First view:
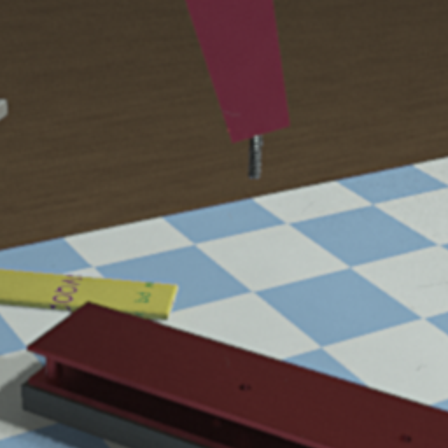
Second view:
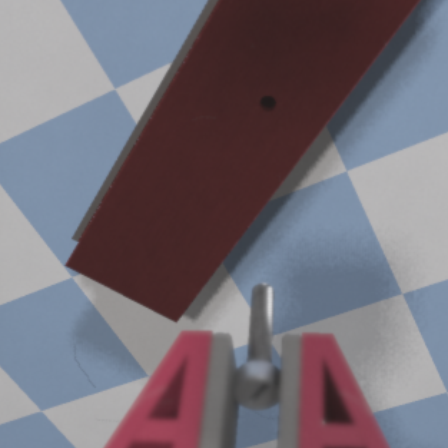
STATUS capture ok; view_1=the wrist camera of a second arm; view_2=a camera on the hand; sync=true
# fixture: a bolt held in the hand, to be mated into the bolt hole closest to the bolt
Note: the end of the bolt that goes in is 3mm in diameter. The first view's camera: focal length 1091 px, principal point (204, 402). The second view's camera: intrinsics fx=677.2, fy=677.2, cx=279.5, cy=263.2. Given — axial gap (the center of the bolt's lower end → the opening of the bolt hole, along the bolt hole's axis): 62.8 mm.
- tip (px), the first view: (253, 176)
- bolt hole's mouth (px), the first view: (244, 387)
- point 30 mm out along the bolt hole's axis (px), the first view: (250, 290)
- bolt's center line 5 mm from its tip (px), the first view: (254, 156)
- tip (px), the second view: (262, 291)
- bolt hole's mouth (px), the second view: (267, 103)
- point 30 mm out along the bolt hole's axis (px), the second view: (256, 169)
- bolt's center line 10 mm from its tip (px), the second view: (260, 342)
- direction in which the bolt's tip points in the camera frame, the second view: [0.01, -0.59, 0.81]
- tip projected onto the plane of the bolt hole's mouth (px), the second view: (283, 110)
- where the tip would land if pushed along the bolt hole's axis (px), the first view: (241, 394)
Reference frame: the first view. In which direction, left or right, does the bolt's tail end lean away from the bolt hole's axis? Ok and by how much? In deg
0.9° left
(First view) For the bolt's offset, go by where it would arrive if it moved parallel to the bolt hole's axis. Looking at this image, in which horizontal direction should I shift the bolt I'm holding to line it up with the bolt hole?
To the right.
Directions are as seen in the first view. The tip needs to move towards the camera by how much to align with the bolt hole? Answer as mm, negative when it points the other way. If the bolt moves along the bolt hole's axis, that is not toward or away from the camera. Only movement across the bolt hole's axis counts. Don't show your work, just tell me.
-3
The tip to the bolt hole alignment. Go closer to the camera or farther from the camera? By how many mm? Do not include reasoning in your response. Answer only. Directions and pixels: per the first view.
3 mm farther
